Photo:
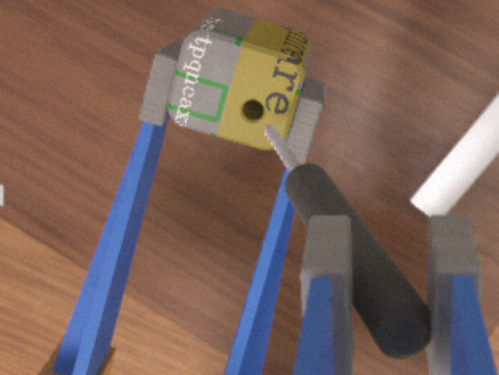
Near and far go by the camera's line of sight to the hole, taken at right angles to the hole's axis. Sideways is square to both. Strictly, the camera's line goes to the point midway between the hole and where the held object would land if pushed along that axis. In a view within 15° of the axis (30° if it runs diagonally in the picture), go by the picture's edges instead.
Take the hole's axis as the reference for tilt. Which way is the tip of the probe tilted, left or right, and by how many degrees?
Left, 17 degrees

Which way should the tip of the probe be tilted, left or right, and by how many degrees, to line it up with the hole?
Right, 17 degrees

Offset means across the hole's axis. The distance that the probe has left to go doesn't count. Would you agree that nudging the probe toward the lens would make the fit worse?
No

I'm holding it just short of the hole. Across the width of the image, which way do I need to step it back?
To the left.

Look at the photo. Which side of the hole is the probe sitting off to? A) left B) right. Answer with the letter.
B
